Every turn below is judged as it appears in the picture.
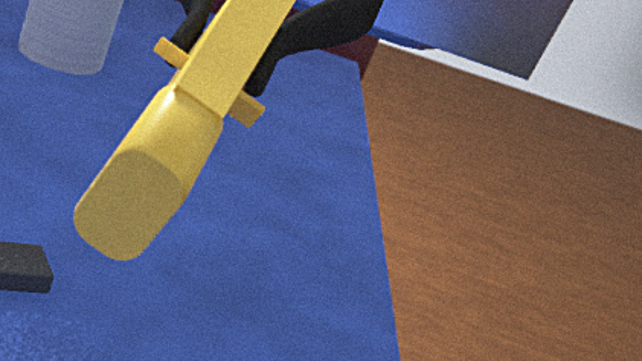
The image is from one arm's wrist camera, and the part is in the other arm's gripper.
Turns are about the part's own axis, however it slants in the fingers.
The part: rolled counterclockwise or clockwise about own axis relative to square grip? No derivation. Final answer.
Clockwise
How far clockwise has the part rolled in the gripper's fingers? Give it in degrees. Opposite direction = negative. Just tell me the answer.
17
